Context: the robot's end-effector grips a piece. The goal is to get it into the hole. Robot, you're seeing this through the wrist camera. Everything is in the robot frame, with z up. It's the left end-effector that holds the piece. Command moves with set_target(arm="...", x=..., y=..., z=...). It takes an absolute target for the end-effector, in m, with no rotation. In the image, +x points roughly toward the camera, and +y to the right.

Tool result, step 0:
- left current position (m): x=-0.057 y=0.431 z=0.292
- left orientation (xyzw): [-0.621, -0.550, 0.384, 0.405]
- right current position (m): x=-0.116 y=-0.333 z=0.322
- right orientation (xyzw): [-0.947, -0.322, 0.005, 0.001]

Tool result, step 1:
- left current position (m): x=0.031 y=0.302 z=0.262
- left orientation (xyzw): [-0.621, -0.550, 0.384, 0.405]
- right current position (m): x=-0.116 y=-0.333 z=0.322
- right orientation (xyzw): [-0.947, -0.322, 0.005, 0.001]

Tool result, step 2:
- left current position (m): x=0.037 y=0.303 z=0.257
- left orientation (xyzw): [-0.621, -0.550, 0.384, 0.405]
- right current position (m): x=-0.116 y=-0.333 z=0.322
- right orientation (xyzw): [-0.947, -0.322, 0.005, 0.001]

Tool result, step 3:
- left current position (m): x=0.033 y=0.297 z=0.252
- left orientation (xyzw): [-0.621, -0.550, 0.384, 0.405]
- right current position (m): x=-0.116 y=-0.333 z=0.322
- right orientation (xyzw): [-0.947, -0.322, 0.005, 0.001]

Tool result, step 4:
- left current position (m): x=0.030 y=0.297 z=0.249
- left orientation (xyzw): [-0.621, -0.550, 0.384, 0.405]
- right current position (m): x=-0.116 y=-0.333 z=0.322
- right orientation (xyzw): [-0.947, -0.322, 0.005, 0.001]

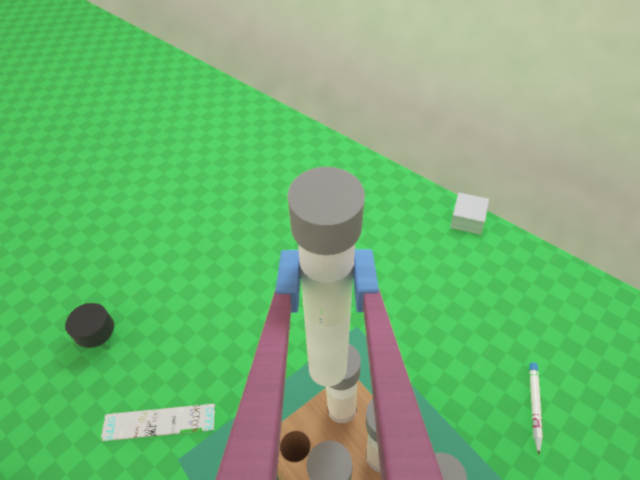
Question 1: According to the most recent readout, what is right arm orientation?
[-0.947, -0.322, 0.005, 0.001]
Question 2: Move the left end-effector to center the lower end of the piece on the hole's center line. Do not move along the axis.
set_target(arm="left", x=0.034, y=0.275, z=0.249)
